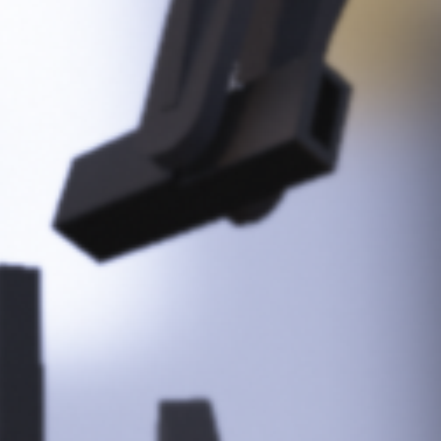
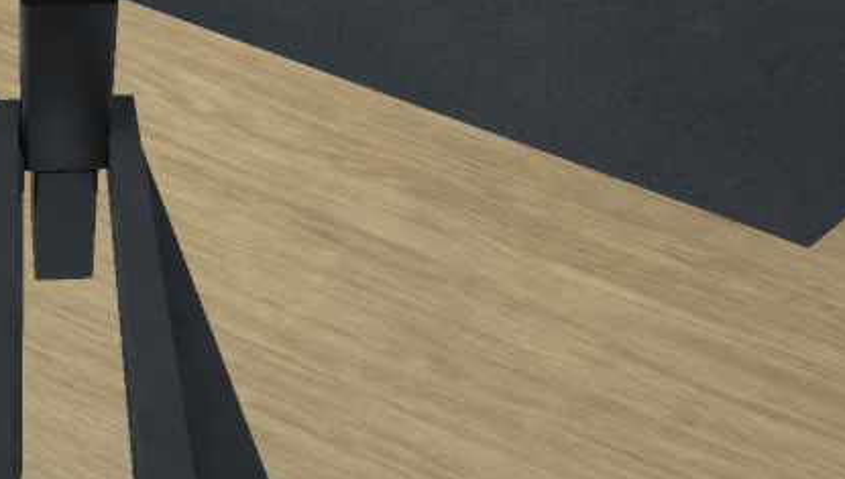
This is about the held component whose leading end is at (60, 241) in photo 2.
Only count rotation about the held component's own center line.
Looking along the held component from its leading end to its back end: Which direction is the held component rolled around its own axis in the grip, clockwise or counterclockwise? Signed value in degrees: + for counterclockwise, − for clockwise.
-3

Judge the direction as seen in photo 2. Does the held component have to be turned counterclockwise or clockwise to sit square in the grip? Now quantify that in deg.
Clockwise, 3 degrees

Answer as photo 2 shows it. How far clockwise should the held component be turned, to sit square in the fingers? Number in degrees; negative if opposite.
3
